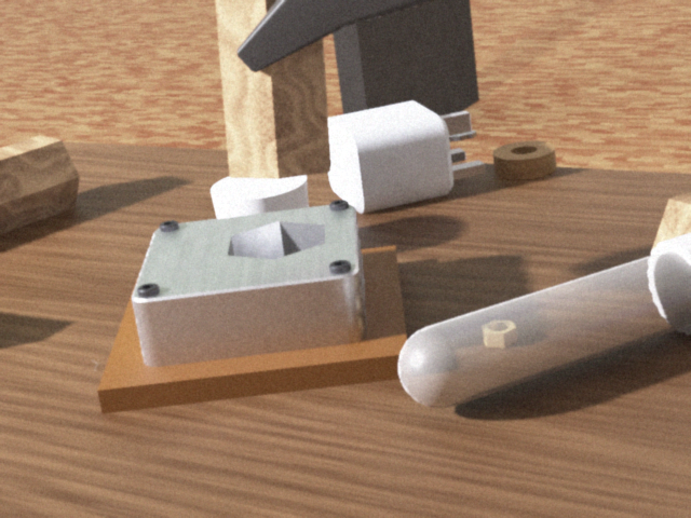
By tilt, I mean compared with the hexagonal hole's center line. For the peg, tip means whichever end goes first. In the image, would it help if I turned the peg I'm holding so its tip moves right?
Yes

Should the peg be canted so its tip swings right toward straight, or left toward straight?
Right

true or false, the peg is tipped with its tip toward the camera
true

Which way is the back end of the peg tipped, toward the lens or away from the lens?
Away from the lens

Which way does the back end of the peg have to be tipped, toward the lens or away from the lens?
Toward the lens

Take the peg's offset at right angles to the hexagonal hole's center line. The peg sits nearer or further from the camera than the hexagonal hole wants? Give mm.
Nearer, 9.3 mm.

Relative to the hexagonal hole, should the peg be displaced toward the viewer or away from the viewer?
Away from the viewer

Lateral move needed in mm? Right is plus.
-4.7 mm

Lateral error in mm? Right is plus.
4.7 mm

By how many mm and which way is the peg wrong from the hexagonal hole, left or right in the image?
4.7 mm right
